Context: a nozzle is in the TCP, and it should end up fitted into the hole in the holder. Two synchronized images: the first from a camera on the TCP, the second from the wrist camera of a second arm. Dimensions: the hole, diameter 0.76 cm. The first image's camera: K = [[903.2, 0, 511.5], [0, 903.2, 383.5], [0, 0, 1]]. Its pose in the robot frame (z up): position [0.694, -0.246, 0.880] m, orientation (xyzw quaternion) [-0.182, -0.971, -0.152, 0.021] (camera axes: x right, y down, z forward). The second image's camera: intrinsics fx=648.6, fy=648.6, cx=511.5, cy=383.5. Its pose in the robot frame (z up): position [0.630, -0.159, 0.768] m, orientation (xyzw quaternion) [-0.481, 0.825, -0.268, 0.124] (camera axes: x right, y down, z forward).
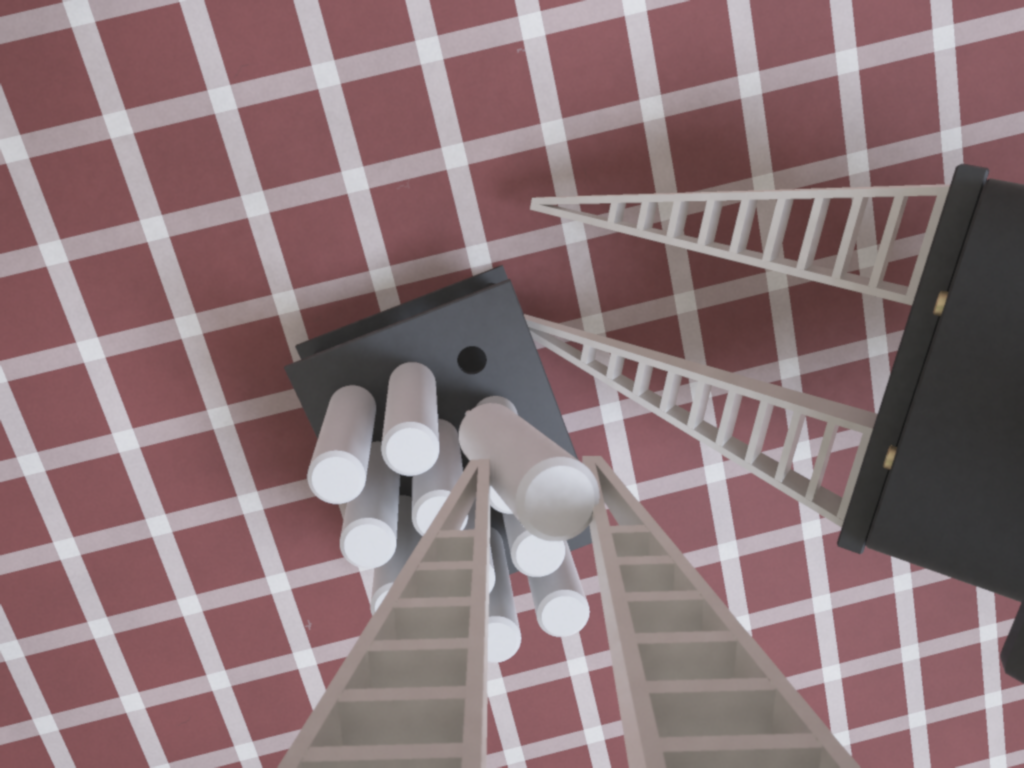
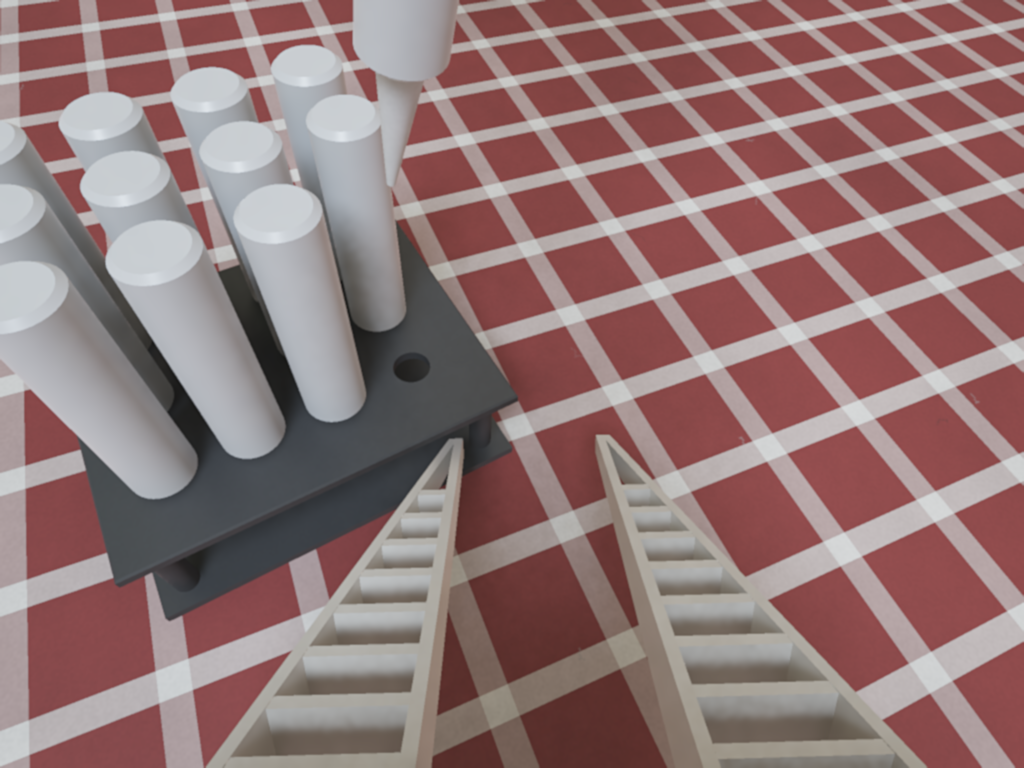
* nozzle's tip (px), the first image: (468, 413)
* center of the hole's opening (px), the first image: (471, 360)
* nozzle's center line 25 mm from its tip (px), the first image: (493, 437)
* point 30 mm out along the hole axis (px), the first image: (479, 395)
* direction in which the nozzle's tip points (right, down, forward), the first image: [-0.22, -0.14, 0.97]
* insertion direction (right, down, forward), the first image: [-0.10, -0.29, 0.95]
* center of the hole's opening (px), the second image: (411, 367)
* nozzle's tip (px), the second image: (391, 183)
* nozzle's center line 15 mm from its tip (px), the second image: (398, 100)
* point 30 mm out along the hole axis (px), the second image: (398, 262)
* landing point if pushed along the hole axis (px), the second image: (412, 355)
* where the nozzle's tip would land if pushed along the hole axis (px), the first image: (460, 359)
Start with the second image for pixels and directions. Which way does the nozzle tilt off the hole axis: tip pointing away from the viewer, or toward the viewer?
away
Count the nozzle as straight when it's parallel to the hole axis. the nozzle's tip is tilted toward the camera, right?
no
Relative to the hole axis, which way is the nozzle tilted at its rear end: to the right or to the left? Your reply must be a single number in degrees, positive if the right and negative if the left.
8.4
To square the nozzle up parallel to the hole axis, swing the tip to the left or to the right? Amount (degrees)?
right, 8.4°
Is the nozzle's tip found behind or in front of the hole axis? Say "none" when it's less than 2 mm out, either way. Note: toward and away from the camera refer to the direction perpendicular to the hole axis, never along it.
behind
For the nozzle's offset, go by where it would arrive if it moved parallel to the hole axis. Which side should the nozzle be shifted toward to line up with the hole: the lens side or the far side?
the lens side
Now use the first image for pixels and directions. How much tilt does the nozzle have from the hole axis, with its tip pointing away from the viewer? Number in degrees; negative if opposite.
7.3
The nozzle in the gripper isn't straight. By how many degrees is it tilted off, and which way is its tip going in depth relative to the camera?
7.3°, tip away from the camera
